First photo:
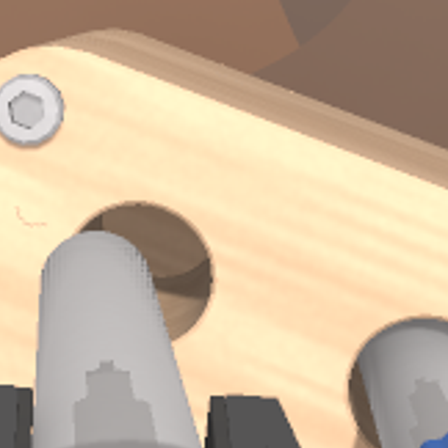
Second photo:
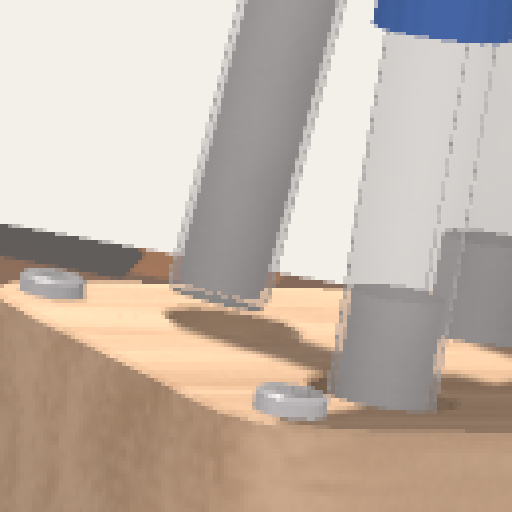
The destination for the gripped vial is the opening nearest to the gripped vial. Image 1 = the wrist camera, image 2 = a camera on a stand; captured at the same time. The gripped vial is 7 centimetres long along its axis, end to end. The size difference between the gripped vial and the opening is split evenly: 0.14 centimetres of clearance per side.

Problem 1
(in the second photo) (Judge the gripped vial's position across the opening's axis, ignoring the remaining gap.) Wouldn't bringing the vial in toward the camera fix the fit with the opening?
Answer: No
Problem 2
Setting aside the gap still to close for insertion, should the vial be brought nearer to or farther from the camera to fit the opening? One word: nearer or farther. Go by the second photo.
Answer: farther
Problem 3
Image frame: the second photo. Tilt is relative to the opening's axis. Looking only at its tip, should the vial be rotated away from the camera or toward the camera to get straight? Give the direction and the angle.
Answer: Away from the camera, 4.8°
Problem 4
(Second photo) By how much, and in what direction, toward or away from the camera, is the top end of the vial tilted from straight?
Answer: 4.8° away from the camera
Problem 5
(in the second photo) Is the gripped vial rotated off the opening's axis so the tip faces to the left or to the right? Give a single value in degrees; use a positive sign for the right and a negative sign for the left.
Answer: -5.2
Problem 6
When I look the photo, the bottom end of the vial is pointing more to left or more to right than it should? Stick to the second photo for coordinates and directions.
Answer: left
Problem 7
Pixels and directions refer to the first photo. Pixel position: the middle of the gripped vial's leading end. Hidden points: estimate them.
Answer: [95, 283]
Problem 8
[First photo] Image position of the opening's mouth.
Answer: [137, 277]
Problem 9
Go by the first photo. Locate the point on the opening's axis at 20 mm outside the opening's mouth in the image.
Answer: [114, 333]
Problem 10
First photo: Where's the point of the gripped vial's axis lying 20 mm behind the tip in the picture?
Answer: [103, 349]
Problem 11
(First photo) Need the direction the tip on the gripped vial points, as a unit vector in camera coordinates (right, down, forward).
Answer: [0.07, -0.08, 0.99]
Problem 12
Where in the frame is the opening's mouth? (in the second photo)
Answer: [234, 322]
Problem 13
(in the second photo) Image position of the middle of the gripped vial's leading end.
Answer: [216, 299]
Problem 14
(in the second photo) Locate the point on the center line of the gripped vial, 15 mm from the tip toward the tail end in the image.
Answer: [262, 118]
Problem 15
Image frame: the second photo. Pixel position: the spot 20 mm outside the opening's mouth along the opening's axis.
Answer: [272, 79]
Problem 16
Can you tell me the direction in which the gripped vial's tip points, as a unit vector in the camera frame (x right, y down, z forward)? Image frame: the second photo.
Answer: [-0.21, 0.96, 0.18]
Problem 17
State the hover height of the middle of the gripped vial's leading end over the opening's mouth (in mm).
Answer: 2
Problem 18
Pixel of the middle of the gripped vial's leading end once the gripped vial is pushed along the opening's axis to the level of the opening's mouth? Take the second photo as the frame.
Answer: [212, 324]
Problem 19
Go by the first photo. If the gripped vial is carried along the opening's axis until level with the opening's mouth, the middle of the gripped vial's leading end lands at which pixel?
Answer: [98, 277]
